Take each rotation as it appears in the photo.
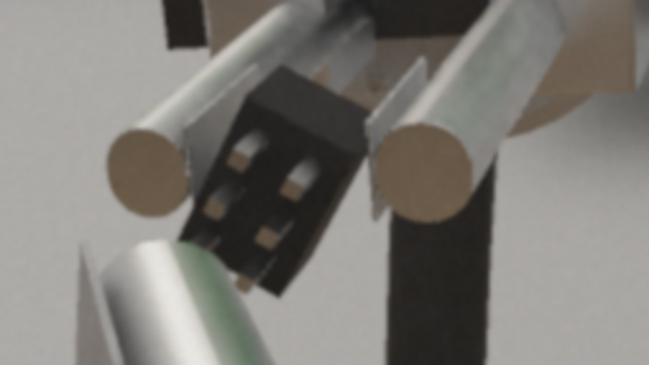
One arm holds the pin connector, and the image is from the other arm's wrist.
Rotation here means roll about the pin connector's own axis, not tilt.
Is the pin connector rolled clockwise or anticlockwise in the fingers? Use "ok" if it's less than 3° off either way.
clockwise
